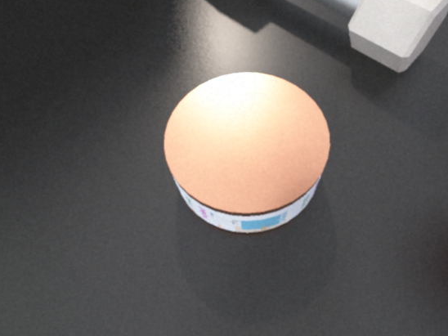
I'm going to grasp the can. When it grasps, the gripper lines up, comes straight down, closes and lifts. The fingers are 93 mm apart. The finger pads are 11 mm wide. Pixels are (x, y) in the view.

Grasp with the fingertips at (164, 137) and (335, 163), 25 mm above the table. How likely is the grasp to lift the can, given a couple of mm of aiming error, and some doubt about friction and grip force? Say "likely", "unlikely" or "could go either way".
likely
